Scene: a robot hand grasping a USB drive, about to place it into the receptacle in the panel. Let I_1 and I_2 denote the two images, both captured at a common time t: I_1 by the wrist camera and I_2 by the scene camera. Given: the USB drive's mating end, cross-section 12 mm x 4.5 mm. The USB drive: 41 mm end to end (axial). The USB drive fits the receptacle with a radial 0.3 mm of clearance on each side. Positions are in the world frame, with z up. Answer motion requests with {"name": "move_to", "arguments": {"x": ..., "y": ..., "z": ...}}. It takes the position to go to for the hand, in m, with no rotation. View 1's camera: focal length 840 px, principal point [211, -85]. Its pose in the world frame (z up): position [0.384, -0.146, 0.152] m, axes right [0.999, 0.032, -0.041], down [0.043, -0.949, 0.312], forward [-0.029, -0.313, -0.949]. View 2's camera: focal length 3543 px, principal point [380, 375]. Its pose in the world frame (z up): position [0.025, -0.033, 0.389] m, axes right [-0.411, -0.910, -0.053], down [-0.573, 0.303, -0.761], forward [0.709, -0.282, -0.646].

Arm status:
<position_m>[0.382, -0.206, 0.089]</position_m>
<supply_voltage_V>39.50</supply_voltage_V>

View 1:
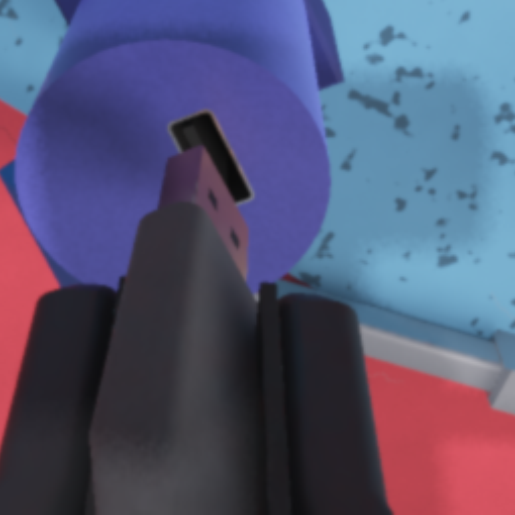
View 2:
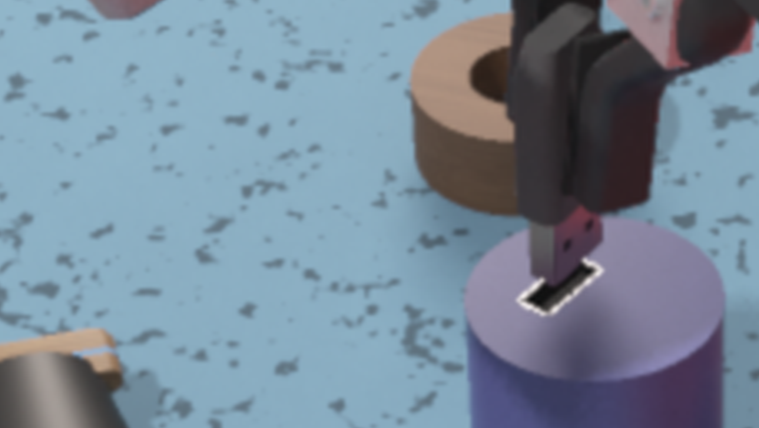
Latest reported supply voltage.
39.50 V

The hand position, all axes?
[0.382, -0.206, 0.089]

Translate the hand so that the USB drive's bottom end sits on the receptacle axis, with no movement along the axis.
{"name": "move_to", "arguments": {"x": 0.382, "y": -0.205, "z": 0.089}}
